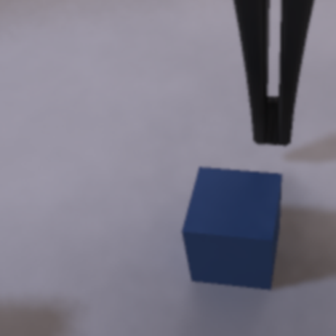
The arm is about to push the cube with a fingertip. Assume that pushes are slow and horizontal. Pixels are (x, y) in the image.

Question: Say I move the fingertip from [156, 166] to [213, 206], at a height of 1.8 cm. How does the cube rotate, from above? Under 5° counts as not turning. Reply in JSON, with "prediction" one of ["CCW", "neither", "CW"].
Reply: {"prediction": "CW"}
